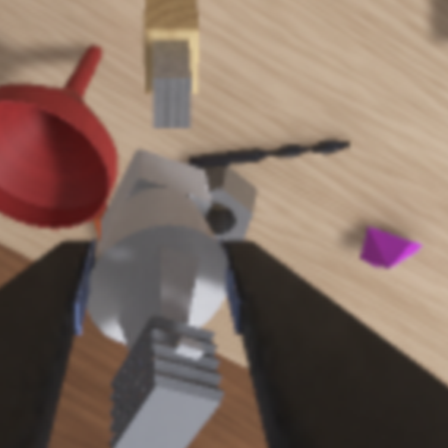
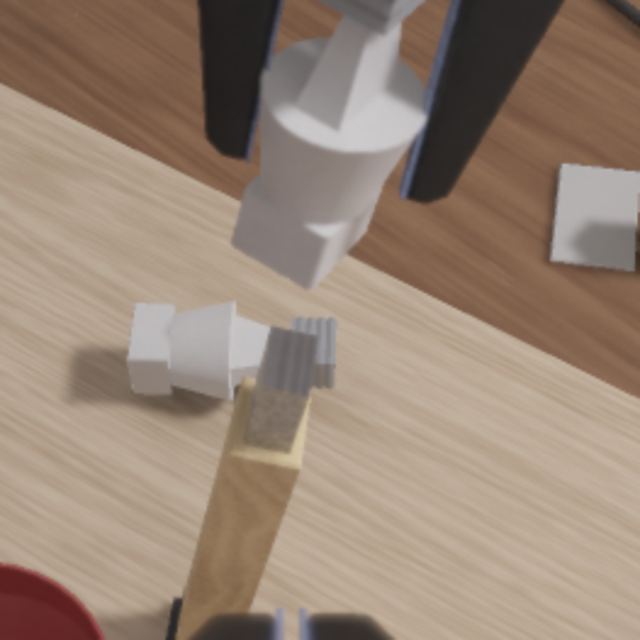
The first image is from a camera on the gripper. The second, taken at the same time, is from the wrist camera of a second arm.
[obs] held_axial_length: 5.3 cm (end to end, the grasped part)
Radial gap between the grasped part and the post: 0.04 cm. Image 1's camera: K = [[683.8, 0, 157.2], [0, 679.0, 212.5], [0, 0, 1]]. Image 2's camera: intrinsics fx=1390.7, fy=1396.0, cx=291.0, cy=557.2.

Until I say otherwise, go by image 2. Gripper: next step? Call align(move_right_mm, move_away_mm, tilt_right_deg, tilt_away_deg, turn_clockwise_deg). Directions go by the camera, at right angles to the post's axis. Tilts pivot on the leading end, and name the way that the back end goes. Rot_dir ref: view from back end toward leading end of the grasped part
align(4.3, 1.8, -2, -7, -24)
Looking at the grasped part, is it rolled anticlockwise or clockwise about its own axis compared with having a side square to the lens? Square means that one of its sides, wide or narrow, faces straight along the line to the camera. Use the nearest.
Clockwise
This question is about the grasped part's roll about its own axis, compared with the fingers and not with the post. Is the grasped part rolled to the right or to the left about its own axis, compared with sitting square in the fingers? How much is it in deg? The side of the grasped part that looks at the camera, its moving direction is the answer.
24° left
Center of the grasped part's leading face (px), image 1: [152, 197]
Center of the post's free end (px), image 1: [172, 104]
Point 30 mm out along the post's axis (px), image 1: [174, 192]
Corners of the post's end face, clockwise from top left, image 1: [153, 78], [192, 78], [190, 128], [153, 128]
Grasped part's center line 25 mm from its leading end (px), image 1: [156, 284]
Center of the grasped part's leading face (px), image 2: [299, 238]
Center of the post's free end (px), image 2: [290, 360]
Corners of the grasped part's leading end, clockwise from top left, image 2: [227, 245], [288, 186], [367, 231], [310, 293]
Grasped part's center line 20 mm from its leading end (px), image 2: [334, 130]
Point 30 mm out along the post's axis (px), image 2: [327, 239]
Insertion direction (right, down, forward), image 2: [-0.20, 0.51, 0.84]
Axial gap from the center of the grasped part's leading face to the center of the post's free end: 30 mm
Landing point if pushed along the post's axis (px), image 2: [263, 360]
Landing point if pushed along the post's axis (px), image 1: [152, 109]
